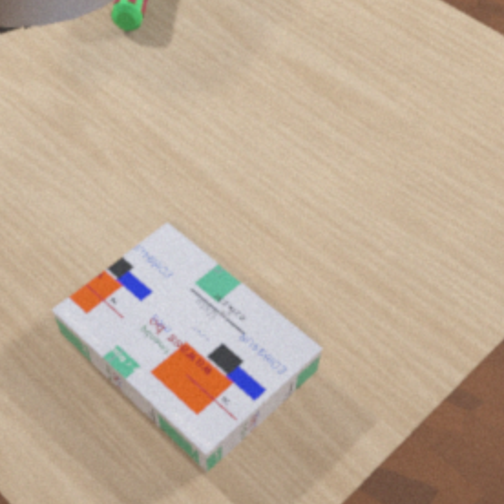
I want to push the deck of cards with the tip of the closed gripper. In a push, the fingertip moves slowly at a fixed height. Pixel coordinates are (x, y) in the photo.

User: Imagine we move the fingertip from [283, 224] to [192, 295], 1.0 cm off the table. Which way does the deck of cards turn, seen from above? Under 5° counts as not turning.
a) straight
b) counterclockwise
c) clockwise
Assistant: b
